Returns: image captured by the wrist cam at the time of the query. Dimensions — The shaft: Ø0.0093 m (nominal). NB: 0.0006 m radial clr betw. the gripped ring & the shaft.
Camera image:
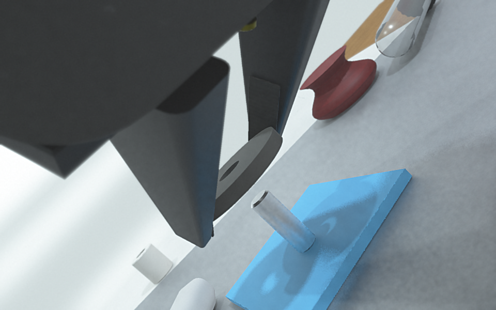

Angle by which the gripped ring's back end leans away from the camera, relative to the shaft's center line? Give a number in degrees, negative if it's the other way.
-0.1
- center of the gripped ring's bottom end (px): (239, 180)
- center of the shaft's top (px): (257, 197)
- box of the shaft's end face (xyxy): [251, 189, 264, 204]
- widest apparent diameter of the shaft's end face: 20 px
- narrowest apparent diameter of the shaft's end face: 5 px
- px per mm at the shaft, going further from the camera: 0.6
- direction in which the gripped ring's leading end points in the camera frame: [0.71, 0.68, 0.16]
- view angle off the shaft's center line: 75.9°
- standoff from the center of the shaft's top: 9.4 mm
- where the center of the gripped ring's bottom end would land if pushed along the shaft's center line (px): (257, 197)
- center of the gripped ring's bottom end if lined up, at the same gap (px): (240, 180)
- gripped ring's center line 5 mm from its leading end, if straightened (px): (230, 171)
